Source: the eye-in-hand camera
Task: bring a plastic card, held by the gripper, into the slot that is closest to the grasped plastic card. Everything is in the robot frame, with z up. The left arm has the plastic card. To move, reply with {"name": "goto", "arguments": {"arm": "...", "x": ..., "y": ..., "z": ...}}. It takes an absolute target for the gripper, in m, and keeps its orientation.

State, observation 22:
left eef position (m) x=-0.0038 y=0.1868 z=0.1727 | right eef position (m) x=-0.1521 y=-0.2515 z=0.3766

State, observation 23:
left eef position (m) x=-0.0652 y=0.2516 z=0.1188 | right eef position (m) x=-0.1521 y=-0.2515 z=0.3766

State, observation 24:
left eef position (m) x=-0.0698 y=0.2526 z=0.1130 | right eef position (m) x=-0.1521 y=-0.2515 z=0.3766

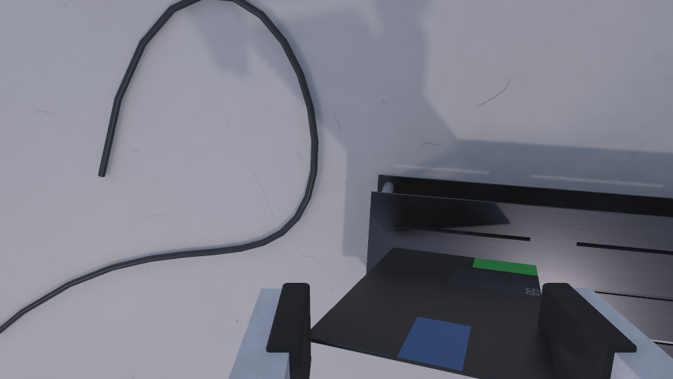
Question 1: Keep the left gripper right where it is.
{"name": "goto", "arguments": {"arm": "left", "x": -0.0698, "y": 0.2526, "z": 0.1130}}
